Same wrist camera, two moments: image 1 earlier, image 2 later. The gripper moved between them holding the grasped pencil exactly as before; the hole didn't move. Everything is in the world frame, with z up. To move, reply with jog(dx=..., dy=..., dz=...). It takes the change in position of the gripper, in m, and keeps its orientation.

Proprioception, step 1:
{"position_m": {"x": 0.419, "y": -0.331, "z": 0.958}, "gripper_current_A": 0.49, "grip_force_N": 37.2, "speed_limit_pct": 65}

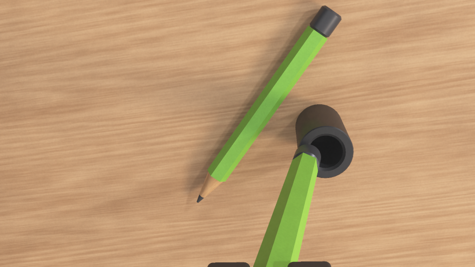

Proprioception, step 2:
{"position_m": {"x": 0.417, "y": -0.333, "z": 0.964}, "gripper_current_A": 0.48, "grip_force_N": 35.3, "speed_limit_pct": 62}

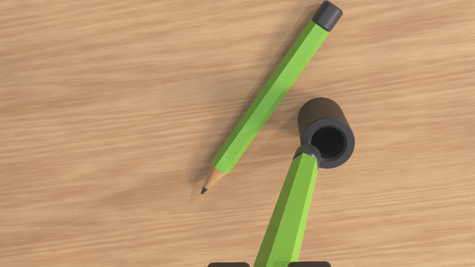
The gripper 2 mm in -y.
jog(dx=0.000, dy=-0.002, dz=0.000)
